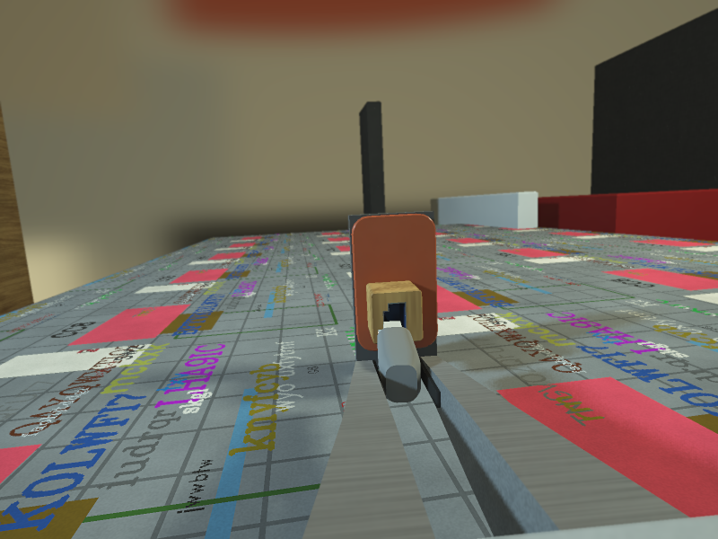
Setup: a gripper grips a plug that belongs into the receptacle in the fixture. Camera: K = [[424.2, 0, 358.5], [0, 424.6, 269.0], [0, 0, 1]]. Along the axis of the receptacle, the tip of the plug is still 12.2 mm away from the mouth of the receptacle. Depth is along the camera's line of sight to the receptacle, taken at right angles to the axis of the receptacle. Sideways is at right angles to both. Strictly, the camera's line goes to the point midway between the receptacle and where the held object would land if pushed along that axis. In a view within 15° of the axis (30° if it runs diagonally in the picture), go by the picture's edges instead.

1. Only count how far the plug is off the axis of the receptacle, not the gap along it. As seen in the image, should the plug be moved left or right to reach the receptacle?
Right
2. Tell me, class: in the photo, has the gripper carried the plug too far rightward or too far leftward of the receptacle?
It has carried it too far leftward.
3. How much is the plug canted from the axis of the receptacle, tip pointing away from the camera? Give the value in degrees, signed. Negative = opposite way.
3
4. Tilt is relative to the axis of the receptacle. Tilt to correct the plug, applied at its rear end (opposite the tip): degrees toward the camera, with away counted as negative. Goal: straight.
-3°
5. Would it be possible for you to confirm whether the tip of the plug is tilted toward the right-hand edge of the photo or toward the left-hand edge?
It is tilted toward the right-hand edge.
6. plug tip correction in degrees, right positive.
-4
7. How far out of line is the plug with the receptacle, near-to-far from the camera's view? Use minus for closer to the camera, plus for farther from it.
+1.7 mm
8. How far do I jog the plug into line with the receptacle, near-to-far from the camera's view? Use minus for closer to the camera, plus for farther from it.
-1.7 mm
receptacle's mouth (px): (397, 317)
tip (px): (392, 335)
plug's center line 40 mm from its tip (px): (399, 374)
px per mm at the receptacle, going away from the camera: 2.3
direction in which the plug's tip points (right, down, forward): [0.02, -0.14, 0.99]
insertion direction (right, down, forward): [-0.07, -0.15, 0.99]
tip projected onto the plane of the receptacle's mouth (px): (388, 326)
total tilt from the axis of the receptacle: 5 degrees
